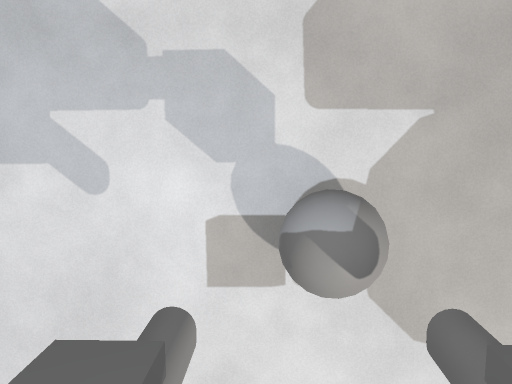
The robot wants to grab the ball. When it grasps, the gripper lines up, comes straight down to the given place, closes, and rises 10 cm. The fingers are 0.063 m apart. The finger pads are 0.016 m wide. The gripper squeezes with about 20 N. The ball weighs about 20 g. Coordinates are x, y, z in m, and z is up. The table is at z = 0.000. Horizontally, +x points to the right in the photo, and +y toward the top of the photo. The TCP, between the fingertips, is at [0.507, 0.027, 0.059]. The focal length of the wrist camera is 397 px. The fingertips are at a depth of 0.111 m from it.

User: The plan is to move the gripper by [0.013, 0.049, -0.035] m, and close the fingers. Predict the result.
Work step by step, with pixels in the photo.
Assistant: Open fingertips: [251, 154] and [433, 152]
Their height above the table: 0.025 m
Way in: clear.
Between the pads: nothing. They close 0.006 m to the side of it.
Answer: The fingers miss it, and close on air.
